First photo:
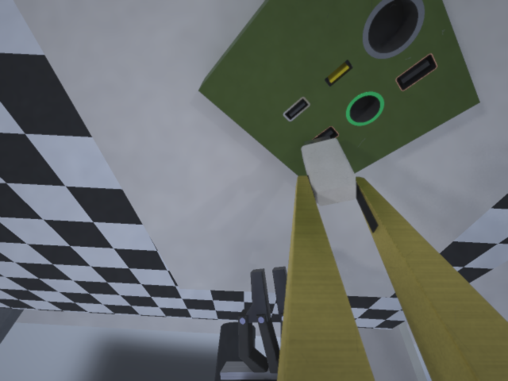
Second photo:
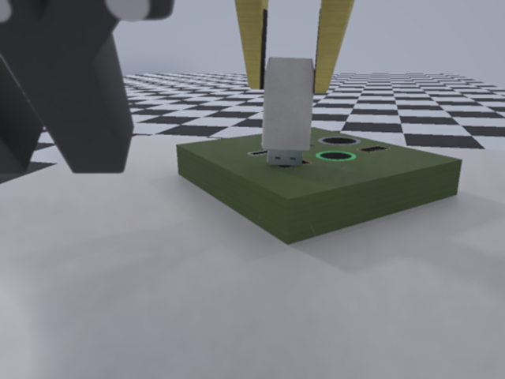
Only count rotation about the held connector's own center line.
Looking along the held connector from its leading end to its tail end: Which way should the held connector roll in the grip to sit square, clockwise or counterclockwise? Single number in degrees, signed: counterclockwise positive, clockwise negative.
18.3
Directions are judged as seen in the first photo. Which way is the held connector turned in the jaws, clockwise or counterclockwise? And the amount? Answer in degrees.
counterclockwise, 18.3°
